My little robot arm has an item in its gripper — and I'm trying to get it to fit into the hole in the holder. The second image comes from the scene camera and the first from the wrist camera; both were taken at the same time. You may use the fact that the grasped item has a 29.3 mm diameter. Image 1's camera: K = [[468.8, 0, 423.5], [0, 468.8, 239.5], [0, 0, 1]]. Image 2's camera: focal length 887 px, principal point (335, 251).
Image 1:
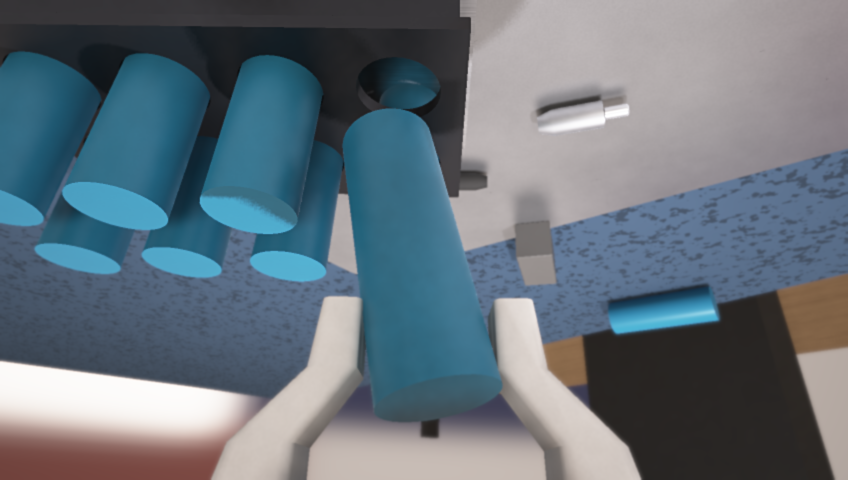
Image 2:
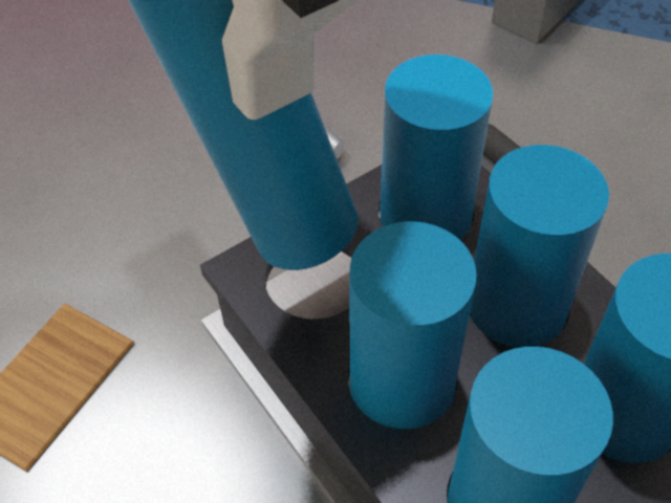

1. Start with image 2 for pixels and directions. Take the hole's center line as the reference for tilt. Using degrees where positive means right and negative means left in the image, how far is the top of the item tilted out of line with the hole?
-14.6°

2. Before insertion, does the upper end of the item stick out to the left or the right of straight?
left

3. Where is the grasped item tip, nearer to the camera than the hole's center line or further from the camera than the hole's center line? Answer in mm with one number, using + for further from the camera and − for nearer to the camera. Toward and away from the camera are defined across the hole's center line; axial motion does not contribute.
-2.6

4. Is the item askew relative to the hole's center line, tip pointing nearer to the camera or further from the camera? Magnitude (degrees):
nearer, 7.1°
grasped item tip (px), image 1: (387, 145)
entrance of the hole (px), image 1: (398, 91)
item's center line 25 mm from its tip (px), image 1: (399, 202)
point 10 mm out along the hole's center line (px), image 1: (396, 112)
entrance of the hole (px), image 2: (315, 276)
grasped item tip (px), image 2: (307, 229)
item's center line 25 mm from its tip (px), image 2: (277, 164)
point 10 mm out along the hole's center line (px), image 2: (314, 256)
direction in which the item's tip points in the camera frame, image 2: [0.28, 0.65, 0.71]
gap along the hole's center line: 26.5 mm
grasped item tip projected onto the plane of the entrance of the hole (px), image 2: (310, 283)
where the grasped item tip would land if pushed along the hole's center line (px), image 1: (393, 85)

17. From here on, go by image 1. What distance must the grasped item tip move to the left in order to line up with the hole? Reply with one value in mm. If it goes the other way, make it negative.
-1.8

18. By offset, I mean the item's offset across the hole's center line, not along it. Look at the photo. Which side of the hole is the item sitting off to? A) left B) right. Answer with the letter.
A
